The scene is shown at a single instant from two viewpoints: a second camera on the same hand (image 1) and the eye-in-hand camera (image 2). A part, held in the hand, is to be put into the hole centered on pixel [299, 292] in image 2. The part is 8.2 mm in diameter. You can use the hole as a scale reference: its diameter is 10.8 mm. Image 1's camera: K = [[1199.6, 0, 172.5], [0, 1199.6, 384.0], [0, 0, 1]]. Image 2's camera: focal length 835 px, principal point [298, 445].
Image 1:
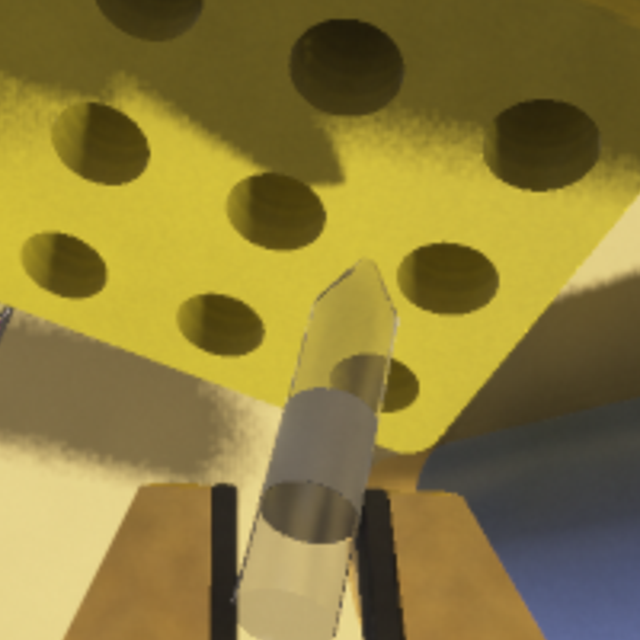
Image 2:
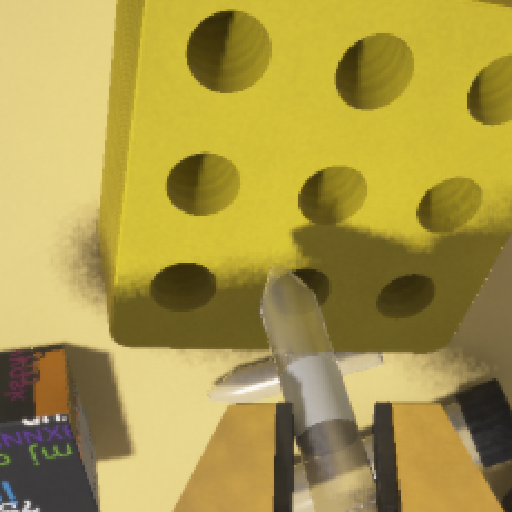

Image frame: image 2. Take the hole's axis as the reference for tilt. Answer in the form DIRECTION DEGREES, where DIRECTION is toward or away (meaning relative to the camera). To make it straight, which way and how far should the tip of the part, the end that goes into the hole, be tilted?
away 2
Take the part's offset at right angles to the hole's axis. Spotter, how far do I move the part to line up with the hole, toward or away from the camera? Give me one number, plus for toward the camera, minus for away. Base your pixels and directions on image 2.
-16.1 mm
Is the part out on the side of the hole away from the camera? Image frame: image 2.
No
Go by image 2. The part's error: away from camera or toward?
Toward the camera.
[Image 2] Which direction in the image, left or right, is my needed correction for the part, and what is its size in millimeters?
Right, 2.4 mm
